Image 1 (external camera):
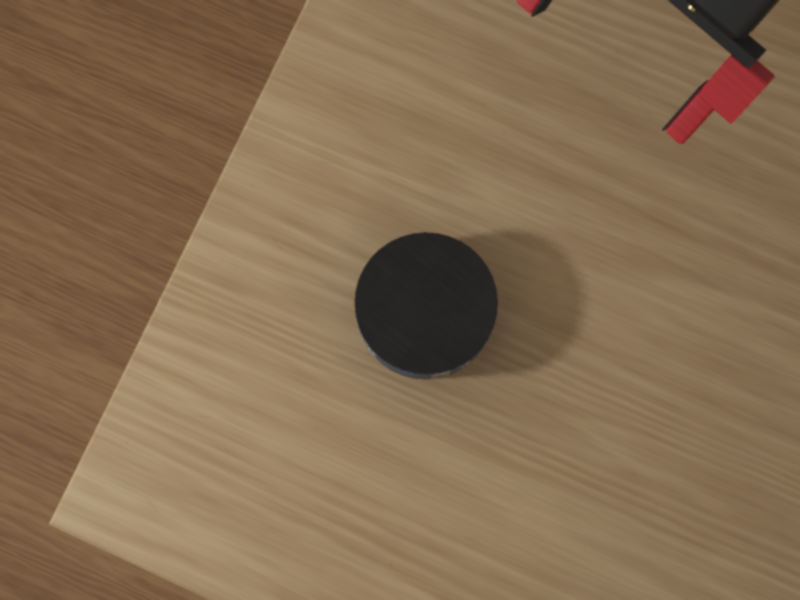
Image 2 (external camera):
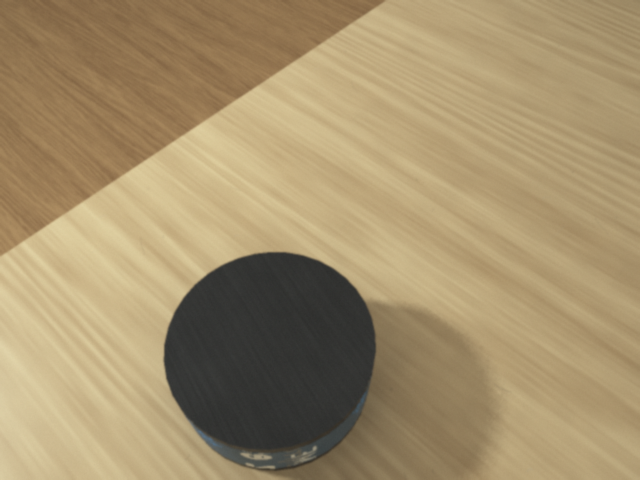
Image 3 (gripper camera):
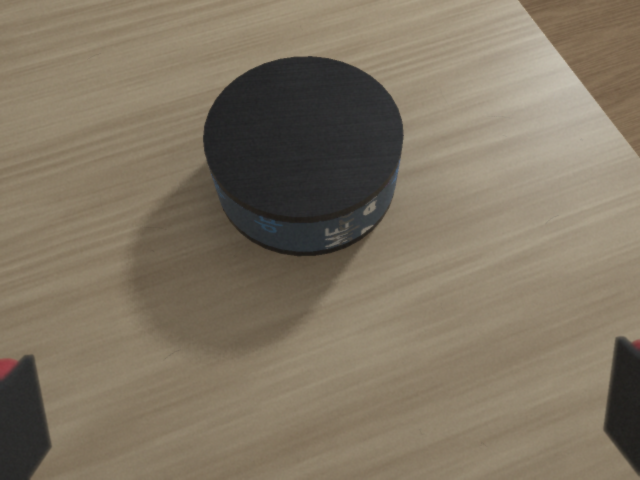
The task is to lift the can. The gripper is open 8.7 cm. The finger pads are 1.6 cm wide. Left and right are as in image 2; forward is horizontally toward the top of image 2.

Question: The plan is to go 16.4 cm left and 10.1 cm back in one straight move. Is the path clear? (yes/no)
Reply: yes
